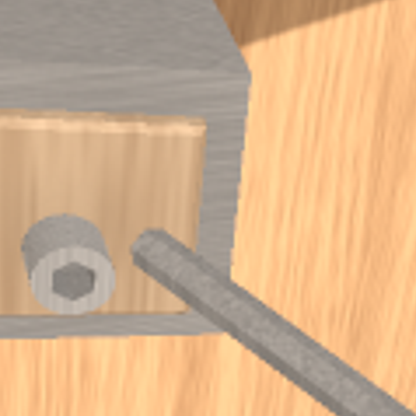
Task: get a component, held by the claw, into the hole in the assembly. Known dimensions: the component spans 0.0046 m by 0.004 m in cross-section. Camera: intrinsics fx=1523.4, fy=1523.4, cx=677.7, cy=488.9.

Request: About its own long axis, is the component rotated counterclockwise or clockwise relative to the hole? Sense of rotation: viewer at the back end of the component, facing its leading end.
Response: Counterclockwise

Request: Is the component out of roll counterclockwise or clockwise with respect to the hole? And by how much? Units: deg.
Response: 15° counterclockwise
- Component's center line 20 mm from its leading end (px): (285, 347)

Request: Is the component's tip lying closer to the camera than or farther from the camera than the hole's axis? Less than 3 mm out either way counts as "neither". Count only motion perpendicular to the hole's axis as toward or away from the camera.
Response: Closer

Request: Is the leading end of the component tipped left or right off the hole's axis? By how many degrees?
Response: 27° left

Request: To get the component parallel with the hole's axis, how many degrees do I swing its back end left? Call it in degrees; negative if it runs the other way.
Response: 27

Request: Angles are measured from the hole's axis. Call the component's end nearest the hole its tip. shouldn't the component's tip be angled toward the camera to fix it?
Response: no

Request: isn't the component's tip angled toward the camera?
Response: yes
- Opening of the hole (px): (73, 281)
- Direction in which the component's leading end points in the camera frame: [-0.78, -0.55, 0.29]
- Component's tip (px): (146, 245)
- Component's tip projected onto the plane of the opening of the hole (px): (137, 221)

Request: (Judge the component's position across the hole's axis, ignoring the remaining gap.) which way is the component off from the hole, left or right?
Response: right
